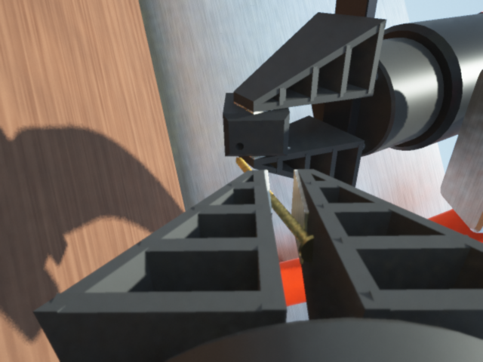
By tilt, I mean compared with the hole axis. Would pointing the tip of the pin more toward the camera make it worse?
No
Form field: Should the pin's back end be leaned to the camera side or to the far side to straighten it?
The back end should be leaned 11° to the far side.
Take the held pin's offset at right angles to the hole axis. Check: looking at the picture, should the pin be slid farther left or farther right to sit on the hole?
Farther right
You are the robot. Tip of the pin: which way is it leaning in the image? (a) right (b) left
b
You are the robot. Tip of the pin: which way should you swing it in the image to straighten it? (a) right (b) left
a
